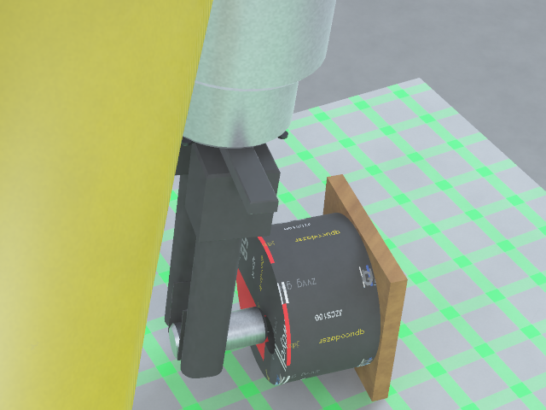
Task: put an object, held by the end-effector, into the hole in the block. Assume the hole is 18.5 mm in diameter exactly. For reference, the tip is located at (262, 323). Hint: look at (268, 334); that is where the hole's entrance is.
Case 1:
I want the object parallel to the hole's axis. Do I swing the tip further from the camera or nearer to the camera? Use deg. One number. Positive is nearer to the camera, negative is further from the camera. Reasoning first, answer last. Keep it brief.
Tip at (262, 323)
30 mm back along its center line: (201, 336)
If it were straight, that would be at (201, 336)
The difference has a component of 0.2 px further from the camera
At about 0.47 px/mm, that's 0.2 / 0.47 = 0.4 mm
Its back end leans asin(0.4 / 30) = 1° that way, so its tip points nearer to the camera
Answer: -1

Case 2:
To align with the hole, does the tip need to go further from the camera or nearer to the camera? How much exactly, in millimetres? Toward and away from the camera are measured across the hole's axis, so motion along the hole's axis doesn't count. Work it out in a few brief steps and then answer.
Tip at (262, 323), hole at (268, 334)
Gap along the axis ≈ 2.1 mm
Pushed straight in, it lands at (266, 323)
Its miss has a component of 0.9 px nearer to the camera
Scale that way ≈ 0.57 px/mm
Offset = 0.9 / 0.57 = 1.6 mm
Answer: Further, 1.6 mm

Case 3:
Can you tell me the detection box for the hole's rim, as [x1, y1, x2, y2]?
[262, 315, 275, 354]

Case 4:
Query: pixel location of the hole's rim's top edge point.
(264, 315)

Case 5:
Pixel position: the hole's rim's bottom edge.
(272, 354)

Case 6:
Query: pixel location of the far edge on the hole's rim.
(263, 335)

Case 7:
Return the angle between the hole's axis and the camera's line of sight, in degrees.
75 deg

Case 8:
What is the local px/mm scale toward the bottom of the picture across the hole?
2.1
